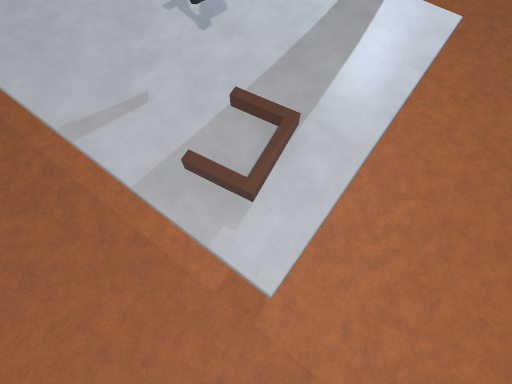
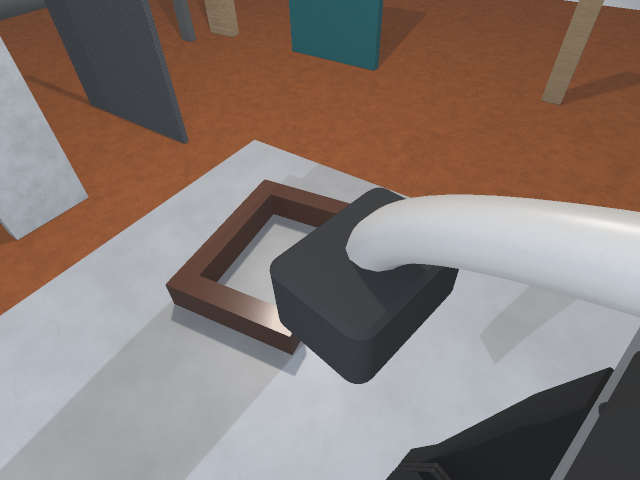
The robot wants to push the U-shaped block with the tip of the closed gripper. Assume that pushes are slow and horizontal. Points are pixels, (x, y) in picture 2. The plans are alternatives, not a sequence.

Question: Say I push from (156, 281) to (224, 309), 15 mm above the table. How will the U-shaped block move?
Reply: It slides, and turns counterclockwise by about 30° (seen from above).

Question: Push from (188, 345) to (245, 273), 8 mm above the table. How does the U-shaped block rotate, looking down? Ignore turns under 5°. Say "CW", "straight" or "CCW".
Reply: straight

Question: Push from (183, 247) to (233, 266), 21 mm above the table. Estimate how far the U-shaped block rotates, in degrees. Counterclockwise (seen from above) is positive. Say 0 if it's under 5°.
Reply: 21

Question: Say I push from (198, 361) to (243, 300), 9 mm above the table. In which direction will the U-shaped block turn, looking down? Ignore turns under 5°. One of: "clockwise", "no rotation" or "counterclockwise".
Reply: no rotation

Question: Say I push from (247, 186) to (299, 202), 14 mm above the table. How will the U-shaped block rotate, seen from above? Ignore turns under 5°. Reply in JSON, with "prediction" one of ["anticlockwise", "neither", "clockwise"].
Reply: {"prediction": "clockwise"}

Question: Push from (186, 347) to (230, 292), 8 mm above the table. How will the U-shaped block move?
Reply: It slides along with almost no turn.

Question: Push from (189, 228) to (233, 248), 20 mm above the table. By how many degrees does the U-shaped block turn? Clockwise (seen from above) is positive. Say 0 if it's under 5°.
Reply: -9

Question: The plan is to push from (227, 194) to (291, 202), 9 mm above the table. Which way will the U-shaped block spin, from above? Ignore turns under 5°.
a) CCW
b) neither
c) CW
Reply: c

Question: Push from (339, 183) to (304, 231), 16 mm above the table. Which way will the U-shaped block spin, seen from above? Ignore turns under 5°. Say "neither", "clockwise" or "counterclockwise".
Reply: clockwise

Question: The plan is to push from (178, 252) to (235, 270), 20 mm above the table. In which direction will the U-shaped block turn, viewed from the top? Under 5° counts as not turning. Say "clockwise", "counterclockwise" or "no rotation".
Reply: counterclockwise
